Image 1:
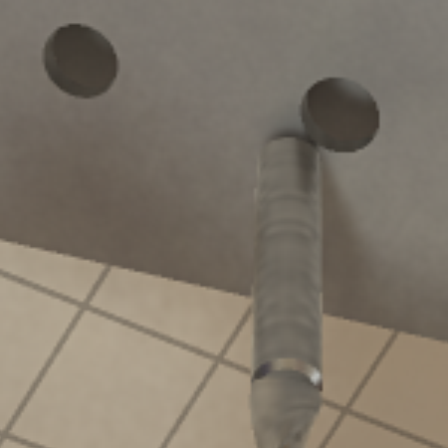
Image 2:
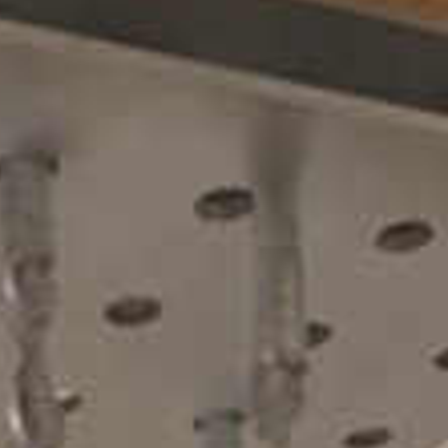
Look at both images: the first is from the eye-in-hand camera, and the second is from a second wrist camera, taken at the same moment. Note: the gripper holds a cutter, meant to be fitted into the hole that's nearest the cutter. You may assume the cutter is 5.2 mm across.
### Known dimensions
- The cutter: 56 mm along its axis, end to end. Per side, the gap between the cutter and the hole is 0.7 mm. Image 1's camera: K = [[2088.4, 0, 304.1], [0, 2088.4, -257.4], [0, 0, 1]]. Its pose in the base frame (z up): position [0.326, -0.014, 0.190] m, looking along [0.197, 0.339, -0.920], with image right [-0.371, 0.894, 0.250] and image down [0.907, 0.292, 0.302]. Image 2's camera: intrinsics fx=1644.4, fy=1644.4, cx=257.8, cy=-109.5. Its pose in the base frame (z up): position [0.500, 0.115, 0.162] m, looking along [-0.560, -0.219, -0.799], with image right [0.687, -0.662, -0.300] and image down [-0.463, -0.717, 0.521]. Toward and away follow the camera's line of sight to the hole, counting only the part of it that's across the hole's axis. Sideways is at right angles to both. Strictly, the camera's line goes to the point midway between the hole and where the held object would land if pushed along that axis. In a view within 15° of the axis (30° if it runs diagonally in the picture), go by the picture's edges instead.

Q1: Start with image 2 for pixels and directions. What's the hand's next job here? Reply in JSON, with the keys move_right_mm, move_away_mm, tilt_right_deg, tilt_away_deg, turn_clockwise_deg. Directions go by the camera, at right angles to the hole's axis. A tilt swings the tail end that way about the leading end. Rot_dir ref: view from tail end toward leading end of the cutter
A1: {"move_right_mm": -5.4, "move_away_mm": 1.6, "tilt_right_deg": 6, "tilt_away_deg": 19, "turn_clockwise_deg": 0}
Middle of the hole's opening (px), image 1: [339, 115]
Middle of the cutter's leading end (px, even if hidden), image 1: [288, 158]
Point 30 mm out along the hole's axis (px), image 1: [239, 300]
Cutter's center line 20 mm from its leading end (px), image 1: [286, 336]
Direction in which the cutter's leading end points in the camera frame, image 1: [0.00, -0.48, 0.88]
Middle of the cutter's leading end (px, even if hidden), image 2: [276, 195]
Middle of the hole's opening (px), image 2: [225, 205]
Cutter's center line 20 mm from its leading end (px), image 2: [278, 334]
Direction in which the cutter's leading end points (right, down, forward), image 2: [0.00, -0.48, 0.88]
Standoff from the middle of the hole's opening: 0.8 mm
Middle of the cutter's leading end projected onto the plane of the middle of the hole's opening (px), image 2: [275, 188]
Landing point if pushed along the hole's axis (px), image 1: [291, 153]
